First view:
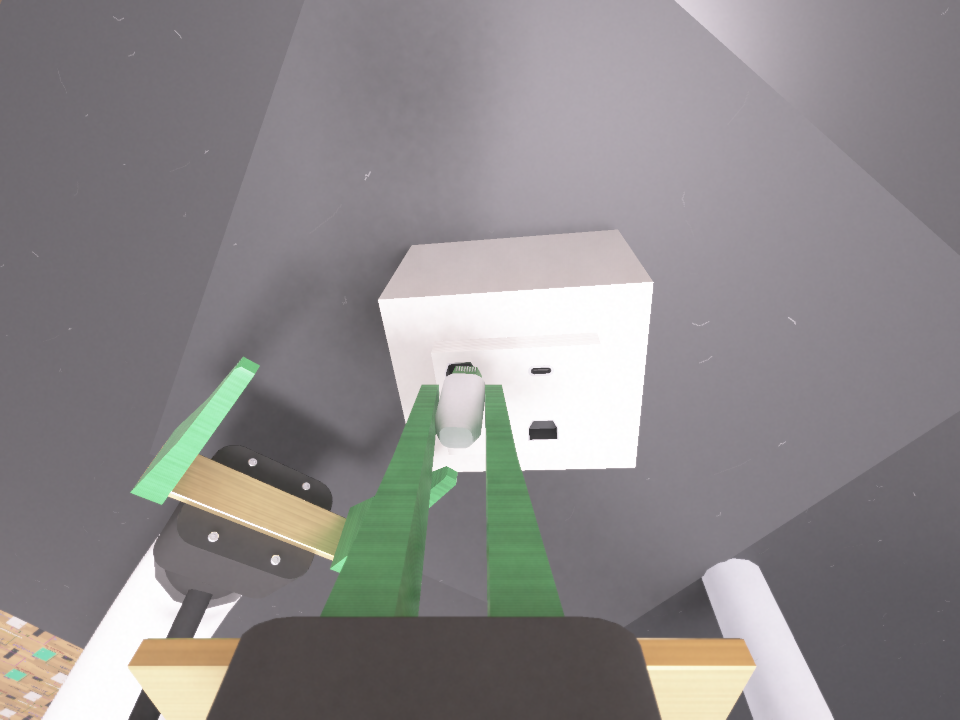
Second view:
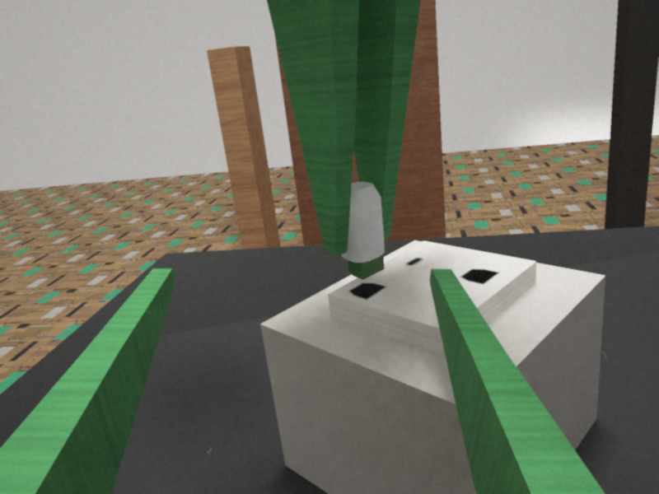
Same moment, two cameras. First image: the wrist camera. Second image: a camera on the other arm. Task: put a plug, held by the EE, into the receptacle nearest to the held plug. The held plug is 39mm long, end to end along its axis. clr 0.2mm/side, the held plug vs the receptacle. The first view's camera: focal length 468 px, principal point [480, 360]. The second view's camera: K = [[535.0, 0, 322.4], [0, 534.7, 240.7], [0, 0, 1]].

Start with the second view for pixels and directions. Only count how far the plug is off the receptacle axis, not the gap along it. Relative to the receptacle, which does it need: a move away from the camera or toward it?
toward
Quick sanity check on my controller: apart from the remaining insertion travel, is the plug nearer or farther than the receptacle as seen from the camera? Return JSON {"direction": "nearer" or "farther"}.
{"direction": "farther"}
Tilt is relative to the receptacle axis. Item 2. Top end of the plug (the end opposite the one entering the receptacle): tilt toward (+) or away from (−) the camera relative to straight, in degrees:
2°
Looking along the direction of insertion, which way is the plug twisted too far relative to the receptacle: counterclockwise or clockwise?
clockwise
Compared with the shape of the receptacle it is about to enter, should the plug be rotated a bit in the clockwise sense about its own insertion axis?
No
